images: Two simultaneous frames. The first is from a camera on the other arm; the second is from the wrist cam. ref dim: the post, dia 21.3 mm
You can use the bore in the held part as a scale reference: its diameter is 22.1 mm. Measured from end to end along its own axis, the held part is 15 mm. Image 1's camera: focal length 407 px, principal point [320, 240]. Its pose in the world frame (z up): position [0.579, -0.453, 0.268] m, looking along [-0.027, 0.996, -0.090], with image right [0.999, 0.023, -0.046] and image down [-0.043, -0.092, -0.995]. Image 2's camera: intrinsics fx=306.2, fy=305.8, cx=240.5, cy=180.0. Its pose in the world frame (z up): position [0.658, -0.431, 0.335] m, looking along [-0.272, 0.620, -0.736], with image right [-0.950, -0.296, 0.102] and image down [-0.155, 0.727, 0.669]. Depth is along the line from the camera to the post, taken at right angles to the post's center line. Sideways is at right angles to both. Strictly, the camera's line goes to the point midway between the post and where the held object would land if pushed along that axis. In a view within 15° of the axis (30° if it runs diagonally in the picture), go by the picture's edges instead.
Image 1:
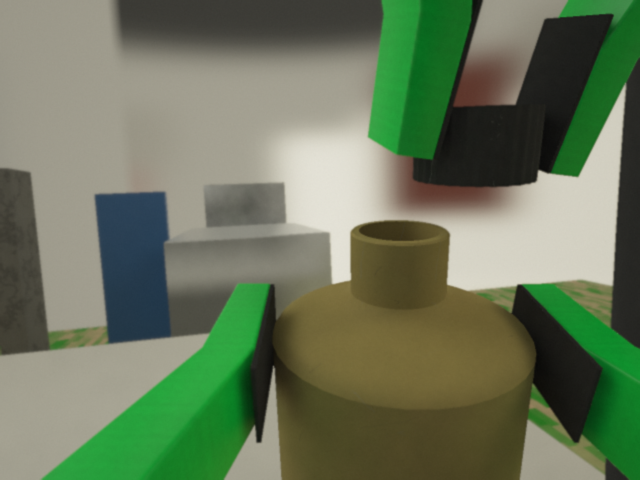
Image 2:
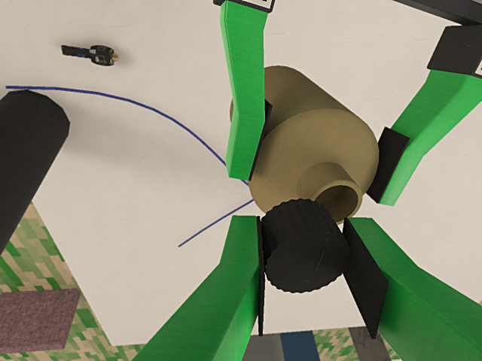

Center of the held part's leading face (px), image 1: [471, 179]
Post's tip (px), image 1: [399, 230]
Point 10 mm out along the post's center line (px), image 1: [400, 184]
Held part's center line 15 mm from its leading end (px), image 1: [477, 108]
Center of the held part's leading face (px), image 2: [294, 230]
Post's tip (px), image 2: [335, 205]
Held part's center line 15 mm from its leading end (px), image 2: [308, 263]
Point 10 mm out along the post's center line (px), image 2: [346, 222]
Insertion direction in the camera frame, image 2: [-0.13, -0.53, 0.84]
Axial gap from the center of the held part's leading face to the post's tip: 9.9 mm
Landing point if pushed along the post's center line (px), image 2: [286, 212]
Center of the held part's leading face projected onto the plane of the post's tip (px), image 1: [468, 221]

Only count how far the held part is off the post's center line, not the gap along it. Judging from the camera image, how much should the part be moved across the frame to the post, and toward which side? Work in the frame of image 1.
14.9 mm toward the left

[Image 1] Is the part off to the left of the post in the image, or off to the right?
It's off to the right.

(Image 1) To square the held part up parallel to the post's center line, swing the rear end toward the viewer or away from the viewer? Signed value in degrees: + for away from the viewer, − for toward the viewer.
0.0

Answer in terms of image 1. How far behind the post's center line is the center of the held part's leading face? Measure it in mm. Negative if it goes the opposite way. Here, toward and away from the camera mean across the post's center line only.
+10.6

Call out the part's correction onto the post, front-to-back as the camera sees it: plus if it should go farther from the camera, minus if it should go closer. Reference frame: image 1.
-10.6 mm
